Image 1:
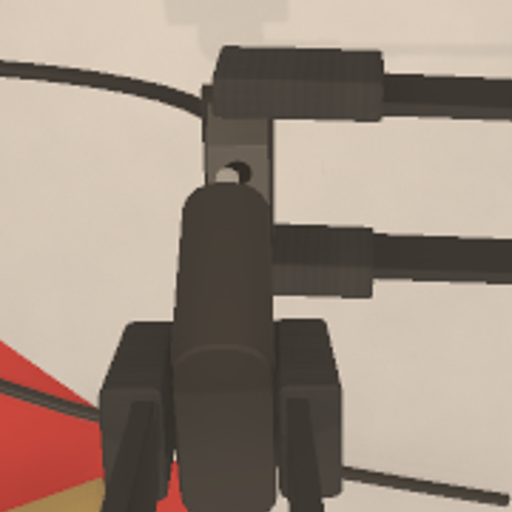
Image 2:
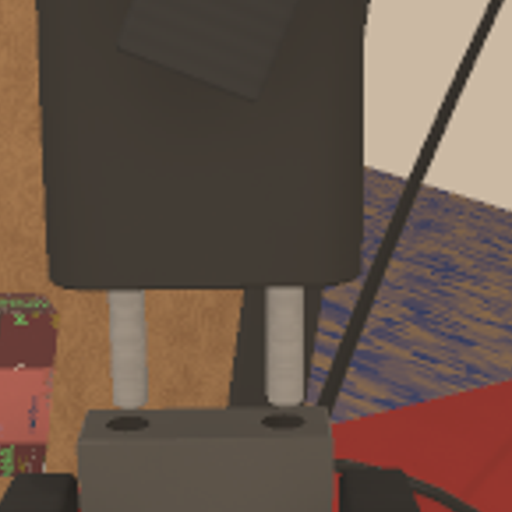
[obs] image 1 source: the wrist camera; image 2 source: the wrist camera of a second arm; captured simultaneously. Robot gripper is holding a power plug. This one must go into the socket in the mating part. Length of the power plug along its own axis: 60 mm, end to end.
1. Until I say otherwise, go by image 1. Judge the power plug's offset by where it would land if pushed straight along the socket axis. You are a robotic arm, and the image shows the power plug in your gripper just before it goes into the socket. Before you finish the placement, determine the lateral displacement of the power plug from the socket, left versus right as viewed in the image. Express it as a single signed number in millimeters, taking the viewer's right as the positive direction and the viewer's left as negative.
-2 mm

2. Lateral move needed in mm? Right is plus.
2 mm
